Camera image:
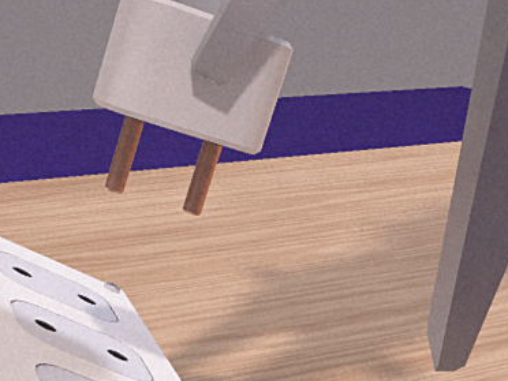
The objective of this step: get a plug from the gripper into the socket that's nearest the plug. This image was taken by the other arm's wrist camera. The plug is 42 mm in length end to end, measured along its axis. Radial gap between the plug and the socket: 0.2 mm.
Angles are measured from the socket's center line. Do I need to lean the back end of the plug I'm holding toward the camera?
Yes.
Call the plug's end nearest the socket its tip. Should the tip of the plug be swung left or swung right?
It should be swung left.
